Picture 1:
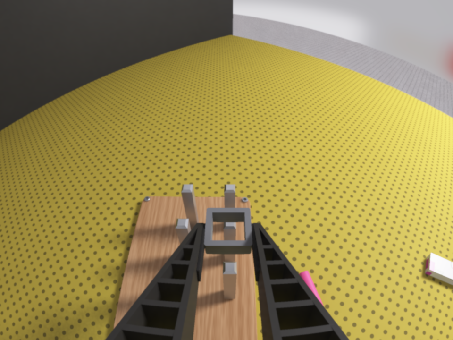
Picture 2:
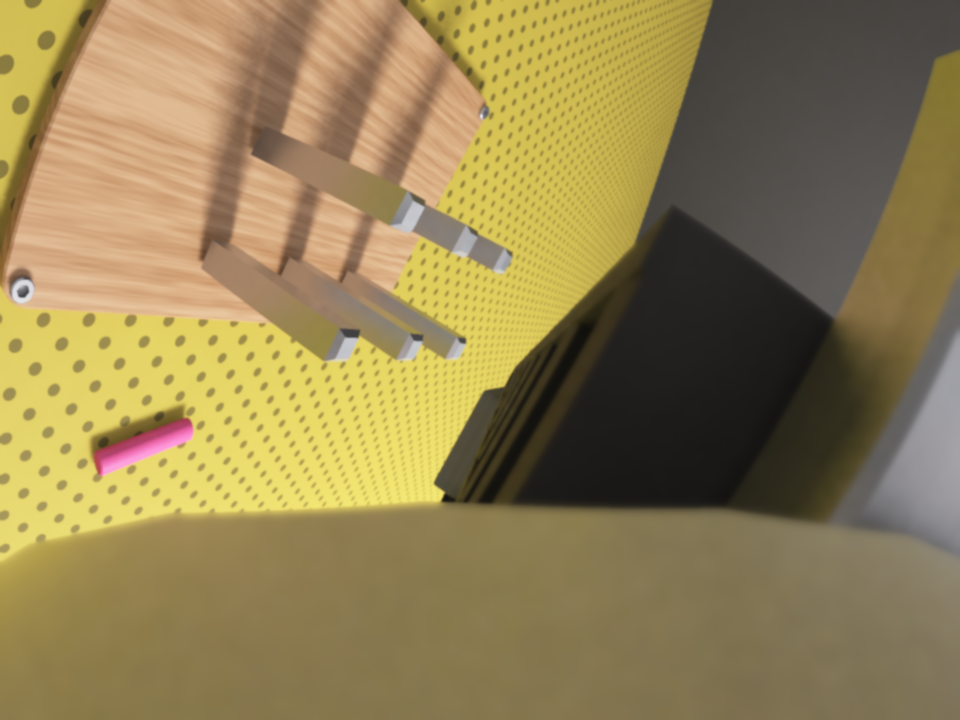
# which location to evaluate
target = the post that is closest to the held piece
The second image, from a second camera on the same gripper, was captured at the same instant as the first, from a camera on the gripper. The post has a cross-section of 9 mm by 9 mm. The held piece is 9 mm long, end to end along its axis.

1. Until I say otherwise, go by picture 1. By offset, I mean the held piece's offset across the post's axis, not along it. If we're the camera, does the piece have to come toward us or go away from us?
toward us
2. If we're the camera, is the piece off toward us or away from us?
away from us
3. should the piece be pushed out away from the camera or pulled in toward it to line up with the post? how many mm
pulled in toward the camera, 1.1 mm
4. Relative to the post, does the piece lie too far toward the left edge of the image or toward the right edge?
It lies too far toward the left edge.
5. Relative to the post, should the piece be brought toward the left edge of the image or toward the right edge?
It should be brought toward the right edge.
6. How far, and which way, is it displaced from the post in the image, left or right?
0.7 mm left
